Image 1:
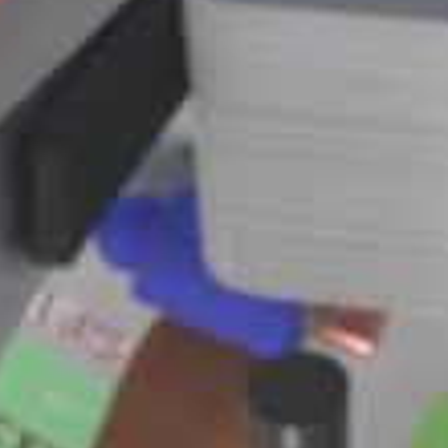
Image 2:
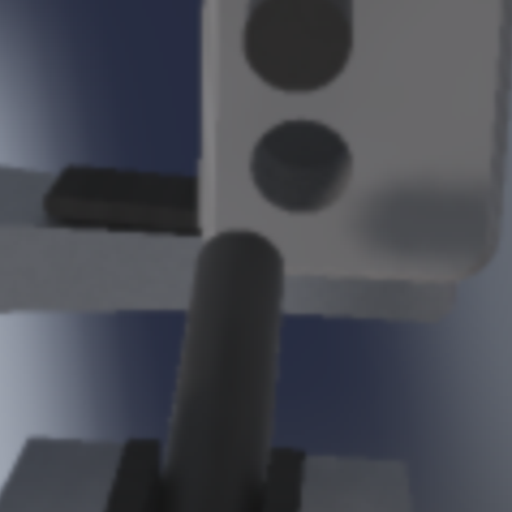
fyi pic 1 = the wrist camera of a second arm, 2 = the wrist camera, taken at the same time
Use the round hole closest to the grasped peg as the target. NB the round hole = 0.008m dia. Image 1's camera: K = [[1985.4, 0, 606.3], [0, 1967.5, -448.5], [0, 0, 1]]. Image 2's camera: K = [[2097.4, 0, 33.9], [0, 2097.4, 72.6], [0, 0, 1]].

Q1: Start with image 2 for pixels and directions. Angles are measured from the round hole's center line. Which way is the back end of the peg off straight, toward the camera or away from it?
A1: Away from the camera, by 2.5°.
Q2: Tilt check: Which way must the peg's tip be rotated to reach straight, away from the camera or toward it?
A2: The tip must be rotated 2.5° away from the camera.
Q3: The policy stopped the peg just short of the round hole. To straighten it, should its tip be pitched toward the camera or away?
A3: Its tip should be pitched away from the camera.
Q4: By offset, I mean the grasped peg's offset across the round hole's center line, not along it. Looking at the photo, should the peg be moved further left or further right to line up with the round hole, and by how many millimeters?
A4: Further right, 4 mm
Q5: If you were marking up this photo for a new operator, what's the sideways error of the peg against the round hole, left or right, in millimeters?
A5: Left, 4 mm
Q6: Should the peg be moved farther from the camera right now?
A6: No
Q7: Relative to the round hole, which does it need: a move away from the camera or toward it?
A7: toward
